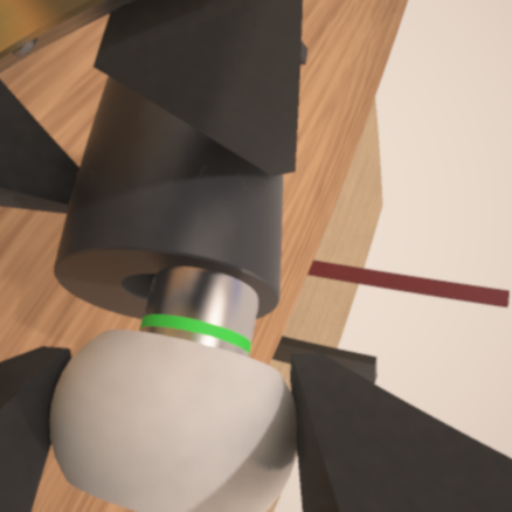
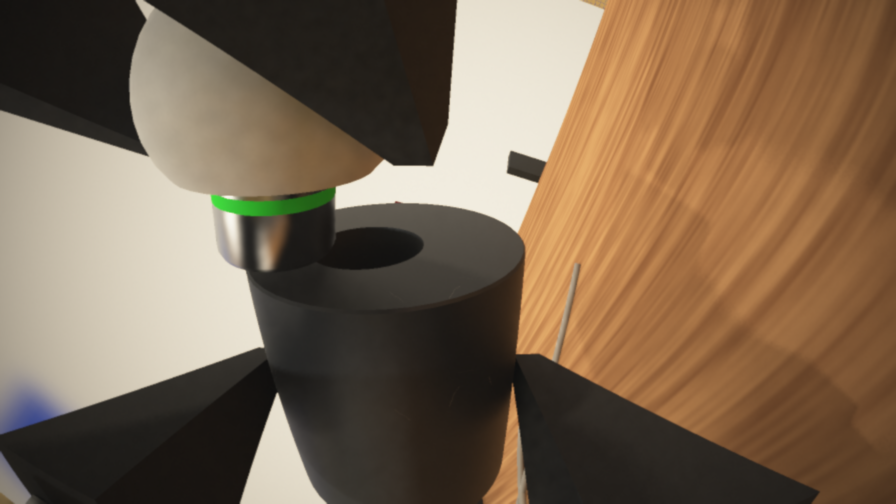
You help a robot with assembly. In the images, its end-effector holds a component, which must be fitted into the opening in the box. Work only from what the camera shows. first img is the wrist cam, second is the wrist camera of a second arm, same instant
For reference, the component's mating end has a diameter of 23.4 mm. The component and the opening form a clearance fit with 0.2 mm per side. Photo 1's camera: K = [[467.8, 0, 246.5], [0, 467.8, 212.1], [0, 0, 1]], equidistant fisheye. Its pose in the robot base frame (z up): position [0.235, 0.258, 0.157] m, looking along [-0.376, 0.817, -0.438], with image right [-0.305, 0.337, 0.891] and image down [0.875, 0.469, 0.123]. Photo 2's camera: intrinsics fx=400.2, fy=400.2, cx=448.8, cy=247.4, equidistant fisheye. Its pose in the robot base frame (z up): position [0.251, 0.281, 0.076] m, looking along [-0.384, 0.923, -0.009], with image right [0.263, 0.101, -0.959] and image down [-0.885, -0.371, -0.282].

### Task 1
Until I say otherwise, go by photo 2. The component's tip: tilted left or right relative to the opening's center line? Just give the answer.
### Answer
left
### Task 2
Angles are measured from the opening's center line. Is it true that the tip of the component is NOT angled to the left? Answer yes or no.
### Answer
no
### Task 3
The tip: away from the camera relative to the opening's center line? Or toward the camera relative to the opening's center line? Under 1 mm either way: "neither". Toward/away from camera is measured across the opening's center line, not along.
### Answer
toward
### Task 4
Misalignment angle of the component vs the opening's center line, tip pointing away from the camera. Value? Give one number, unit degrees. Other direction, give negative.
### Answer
+5
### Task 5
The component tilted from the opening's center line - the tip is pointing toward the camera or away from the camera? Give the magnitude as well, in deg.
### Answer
away, 5 deg
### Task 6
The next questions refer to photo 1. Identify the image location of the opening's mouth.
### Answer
(167, 290)
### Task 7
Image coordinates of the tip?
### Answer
(206, 287)
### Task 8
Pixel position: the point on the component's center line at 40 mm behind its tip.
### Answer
(164, 471)
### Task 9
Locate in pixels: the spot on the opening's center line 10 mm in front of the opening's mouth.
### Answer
(162, 329)
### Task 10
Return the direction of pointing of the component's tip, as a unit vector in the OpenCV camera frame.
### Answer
[0.19, -0.86, 0.47]
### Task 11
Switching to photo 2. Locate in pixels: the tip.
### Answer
(276, 244)
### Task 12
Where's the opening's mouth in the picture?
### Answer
(366, 245)
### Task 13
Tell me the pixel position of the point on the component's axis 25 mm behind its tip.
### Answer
(272, 113)
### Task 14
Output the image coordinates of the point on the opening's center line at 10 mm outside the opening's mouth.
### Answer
(363, 198)
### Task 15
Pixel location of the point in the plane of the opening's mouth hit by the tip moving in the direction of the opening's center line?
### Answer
(279, 260)
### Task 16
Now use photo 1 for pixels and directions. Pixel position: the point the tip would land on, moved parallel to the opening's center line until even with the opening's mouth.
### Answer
(208, 273)
